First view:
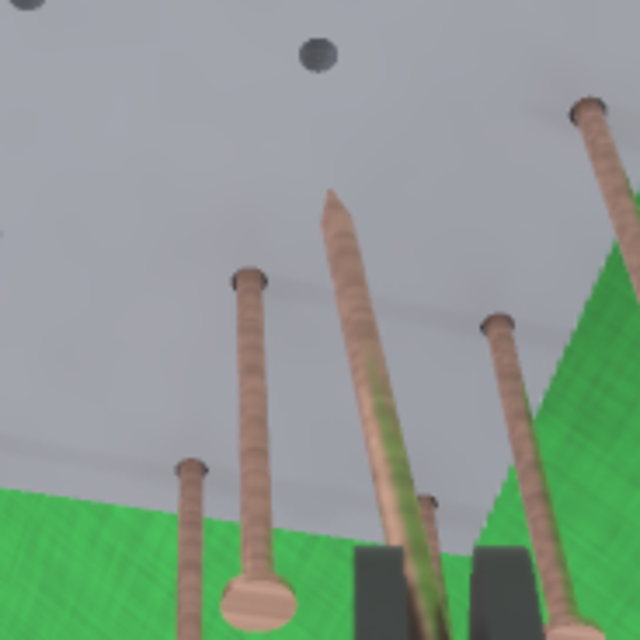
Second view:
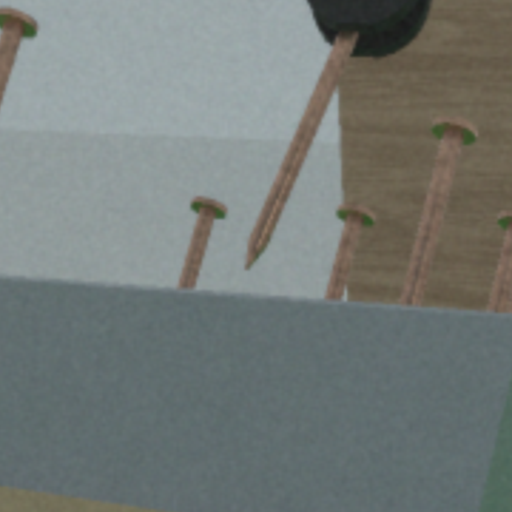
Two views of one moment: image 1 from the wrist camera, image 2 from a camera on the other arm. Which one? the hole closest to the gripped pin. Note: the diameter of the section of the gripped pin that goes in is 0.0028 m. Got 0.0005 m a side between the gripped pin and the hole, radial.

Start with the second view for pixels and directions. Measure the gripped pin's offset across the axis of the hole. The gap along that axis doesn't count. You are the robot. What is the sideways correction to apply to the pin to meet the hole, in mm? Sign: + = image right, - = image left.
-1 mm
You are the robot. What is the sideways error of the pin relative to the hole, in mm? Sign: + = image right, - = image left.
+1 mm
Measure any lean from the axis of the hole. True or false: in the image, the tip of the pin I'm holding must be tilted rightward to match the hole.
True
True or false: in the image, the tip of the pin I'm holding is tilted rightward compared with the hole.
False
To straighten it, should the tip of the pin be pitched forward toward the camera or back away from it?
The tip should be pitched back away from the camera.
